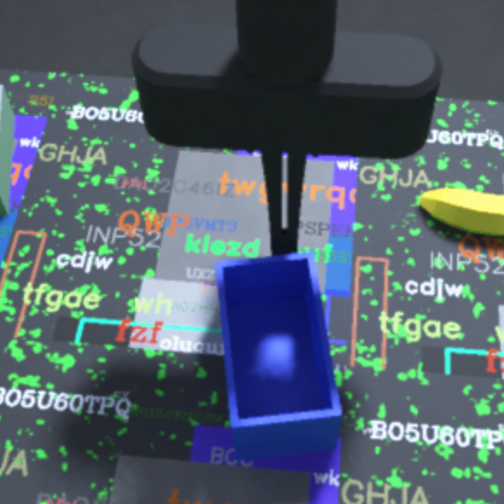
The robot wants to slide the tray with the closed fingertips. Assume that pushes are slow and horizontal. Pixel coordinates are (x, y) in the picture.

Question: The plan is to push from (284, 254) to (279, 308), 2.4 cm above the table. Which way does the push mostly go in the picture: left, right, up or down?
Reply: down

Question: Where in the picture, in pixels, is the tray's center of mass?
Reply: (275, 358)

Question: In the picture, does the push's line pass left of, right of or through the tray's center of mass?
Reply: Through it

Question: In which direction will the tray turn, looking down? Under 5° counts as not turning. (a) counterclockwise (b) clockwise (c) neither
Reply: c
